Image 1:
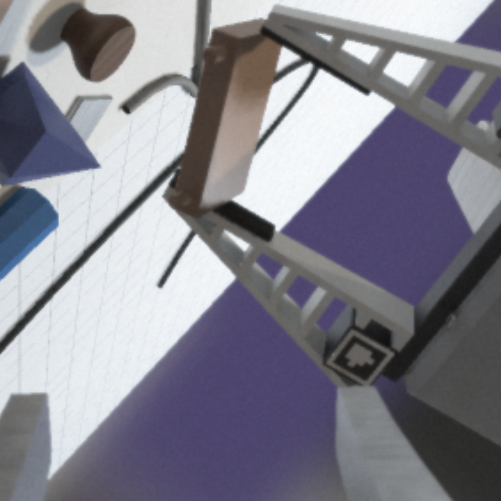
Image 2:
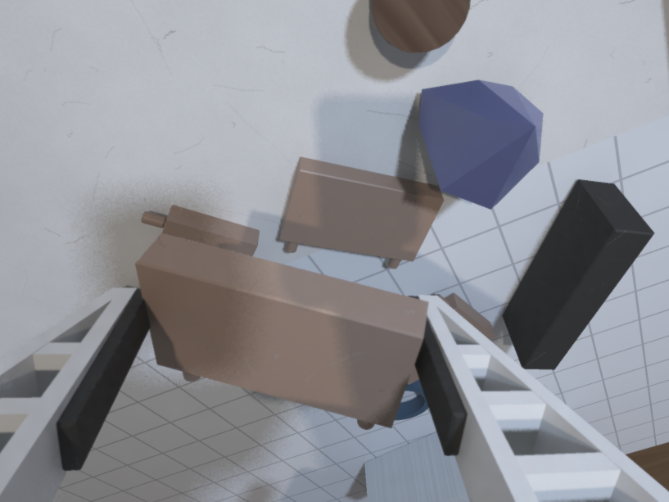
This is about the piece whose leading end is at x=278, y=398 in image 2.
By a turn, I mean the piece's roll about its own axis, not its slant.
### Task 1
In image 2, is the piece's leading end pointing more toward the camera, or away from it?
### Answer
away

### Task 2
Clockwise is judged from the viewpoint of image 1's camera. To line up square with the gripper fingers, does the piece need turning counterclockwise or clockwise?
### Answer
clockwise
